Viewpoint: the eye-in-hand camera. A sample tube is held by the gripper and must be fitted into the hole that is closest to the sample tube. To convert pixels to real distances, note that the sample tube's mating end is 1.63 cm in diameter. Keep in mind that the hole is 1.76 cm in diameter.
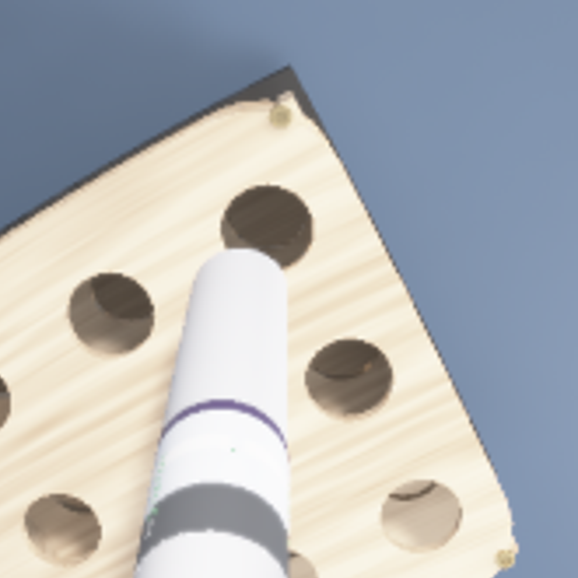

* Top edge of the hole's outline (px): [265, 184]
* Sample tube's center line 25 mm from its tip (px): [232, 354]

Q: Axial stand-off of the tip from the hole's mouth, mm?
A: Can't tell exactly when looking along the axis: about 8 to 28 mm. A side view would help.
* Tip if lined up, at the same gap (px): [265, 250]
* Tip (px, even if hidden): [239, 290]
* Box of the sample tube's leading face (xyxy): [197, 251, 282, 328]
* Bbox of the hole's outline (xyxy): [220, 185, 314, 274]

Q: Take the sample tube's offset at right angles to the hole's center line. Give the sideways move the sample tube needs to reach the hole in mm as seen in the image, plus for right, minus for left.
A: +5 mm
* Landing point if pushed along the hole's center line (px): [243, 266]
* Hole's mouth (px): [266, 230]

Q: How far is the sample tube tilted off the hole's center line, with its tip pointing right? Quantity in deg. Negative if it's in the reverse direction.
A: 0.9

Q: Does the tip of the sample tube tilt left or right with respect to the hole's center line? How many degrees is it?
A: Right, 0.9 degrees

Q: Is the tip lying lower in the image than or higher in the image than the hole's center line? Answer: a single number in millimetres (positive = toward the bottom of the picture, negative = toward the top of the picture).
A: 7

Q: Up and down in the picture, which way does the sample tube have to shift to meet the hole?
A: Up

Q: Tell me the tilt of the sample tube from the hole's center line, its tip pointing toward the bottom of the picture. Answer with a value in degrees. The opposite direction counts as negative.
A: -9.3
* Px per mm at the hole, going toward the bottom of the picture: 5.1
